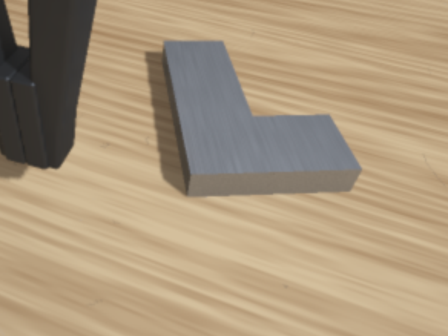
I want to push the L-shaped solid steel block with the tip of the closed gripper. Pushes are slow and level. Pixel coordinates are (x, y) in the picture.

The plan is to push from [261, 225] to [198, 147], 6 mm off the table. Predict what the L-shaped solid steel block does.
It slides, and turns clockwise by about 25° (seen from above).
